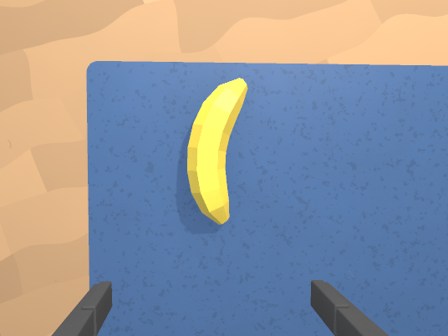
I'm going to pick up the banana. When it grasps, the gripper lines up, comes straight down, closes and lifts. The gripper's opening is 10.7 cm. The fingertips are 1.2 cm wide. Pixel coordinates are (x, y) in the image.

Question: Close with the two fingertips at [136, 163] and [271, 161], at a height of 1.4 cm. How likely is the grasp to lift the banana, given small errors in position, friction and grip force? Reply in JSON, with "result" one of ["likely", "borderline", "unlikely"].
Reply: {"result": "borderline"}
